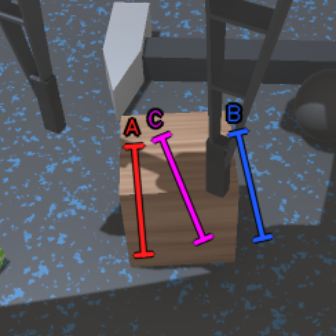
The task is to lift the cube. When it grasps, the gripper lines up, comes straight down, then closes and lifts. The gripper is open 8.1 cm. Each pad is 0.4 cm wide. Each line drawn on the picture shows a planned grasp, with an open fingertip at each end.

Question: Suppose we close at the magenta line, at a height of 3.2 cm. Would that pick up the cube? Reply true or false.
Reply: true
